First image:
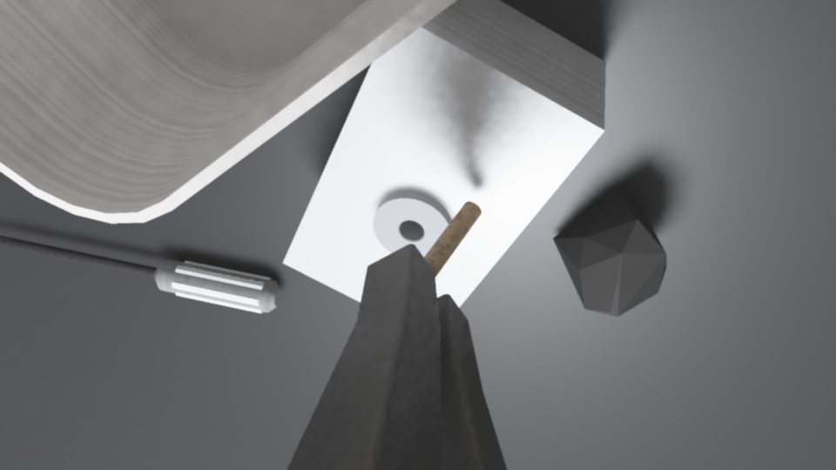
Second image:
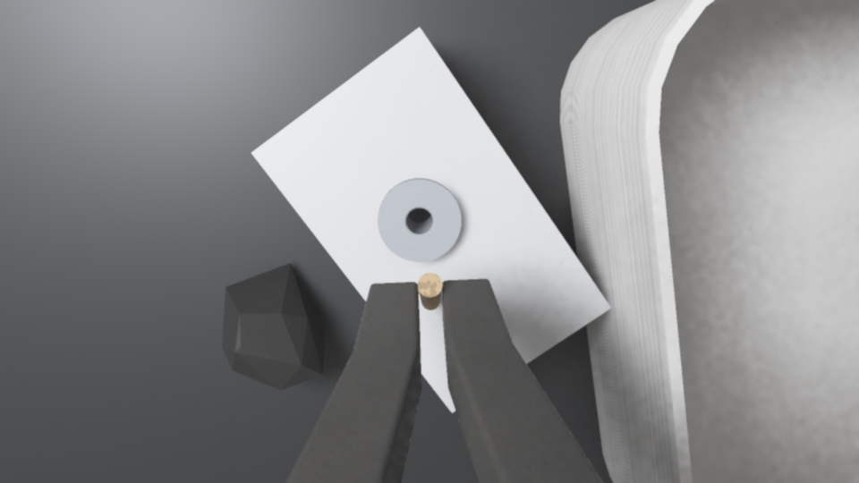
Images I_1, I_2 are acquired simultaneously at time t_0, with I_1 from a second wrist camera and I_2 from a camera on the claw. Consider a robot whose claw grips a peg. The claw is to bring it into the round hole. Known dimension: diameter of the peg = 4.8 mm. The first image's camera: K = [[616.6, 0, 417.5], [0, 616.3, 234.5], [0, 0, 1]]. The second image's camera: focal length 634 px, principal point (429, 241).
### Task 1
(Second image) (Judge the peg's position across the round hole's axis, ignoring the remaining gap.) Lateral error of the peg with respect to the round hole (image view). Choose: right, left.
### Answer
Right
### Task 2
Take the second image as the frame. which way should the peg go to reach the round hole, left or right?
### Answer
left
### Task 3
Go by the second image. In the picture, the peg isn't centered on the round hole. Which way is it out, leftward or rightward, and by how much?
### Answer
Rightward, 2.8 mm
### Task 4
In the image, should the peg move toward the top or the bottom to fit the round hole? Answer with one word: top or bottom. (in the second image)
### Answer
top
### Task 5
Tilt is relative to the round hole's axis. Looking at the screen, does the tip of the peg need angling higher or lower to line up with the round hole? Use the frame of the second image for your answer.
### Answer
Higher
